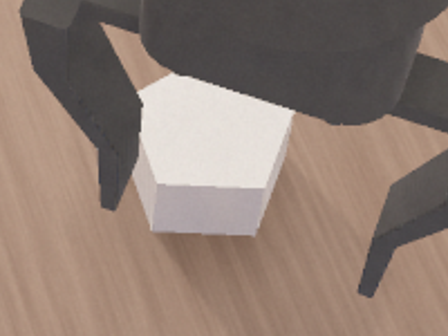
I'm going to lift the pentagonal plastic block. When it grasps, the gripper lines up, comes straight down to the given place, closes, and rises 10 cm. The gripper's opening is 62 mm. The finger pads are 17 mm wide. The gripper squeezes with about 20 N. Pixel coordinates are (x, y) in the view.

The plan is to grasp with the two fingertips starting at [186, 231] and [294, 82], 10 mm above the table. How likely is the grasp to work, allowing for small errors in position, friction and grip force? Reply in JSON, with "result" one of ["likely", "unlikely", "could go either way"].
{"result": "could go either way"}
